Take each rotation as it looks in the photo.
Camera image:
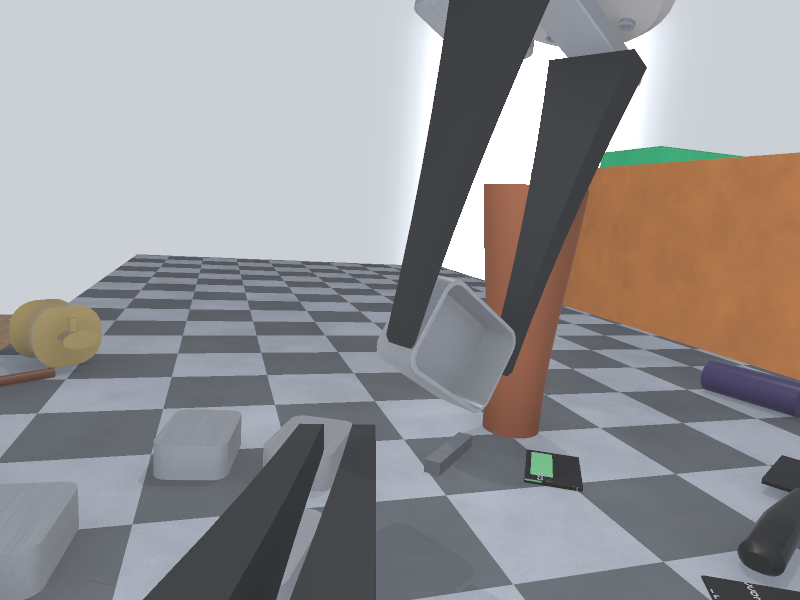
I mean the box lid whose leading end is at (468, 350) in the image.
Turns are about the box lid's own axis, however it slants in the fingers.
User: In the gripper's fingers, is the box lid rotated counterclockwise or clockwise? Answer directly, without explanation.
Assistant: Clockwise
